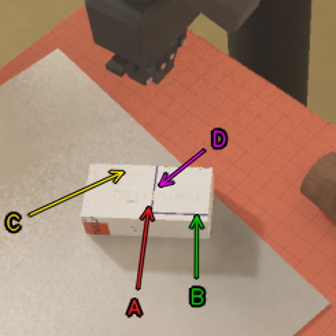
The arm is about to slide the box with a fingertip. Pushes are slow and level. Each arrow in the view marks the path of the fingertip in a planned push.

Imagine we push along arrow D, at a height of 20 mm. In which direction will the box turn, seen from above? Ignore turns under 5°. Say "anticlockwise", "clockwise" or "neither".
clockwise
